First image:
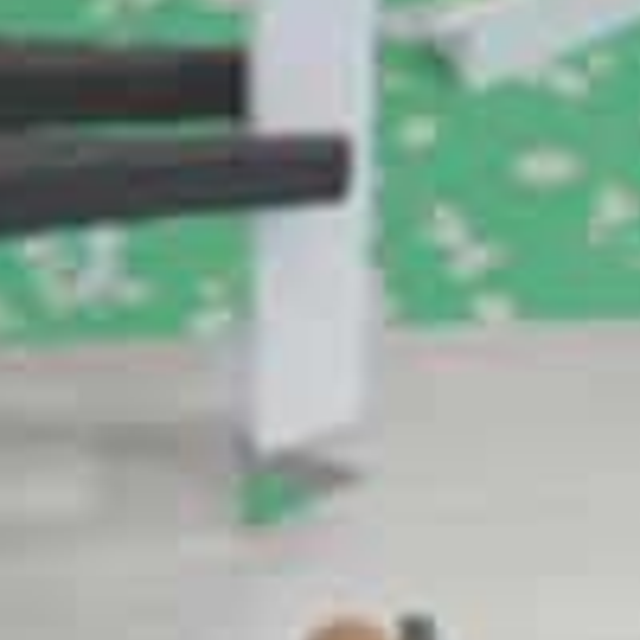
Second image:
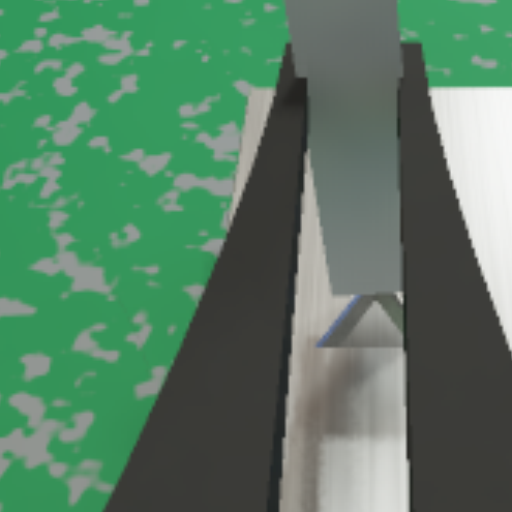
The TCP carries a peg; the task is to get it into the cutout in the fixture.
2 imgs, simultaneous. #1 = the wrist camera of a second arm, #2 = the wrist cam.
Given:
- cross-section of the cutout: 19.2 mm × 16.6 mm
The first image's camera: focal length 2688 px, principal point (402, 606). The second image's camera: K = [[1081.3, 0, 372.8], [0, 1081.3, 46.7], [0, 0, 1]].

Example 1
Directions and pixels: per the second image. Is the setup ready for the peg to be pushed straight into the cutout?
Not yet. Tilt the peg's back end 5° right, pivoting on its tip. Then guide it straight in.
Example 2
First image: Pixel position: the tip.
(289, 421)
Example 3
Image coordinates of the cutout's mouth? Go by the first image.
(282, 477)
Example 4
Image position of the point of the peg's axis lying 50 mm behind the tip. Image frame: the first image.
(292, 65)
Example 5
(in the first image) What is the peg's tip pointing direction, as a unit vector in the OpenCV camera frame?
[-0.03, 0.77, 0.64]
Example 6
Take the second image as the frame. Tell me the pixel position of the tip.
(378, 278)
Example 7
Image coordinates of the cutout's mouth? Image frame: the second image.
(375, 320)
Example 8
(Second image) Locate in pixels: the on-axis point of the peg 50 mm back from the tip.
(347, 38)
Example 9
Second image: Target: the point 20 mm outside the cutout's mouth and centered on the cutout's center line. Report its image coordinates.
(376, 237)
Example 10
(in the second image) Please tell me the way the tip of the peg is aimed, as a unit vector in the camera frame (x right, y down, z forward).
[0.09, 0.83, 0.56]
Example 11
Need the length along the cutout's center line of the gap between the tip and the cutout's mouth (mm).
9.7 mm
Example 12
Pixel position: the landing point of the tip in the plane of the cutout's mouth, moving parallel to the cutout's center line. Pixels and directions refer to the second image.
(377, 317)
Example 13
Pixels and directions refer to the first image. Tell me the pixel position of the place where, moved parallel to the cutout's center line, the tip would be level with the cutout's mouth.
(288, 478)
